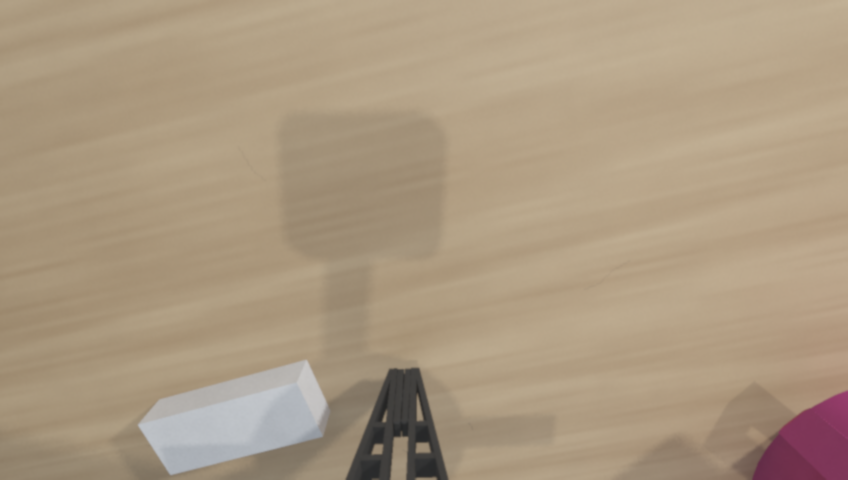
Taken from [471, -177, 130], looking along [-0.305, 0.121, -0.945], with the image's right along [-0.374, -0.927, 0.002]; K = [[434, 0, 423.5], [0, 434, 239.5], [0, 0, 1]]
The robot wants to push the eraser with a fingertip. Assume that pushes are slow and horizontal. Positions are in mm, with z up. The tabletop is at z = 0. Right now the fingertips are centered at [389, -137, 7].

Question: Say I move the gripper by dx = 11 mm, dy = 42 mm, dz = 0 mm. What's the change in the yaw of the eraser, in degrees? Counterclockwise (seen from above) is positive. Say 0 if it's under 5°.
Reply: 8

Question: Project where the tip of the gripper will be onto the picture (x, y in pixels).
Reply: [278, 389]

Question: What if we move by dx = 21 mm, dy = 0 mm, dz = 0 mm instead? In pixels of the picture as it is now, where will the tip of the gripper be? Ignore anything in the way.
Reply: [378, 323]

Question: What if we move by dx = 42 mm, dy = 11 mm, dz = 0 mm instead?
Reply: [319, 281]
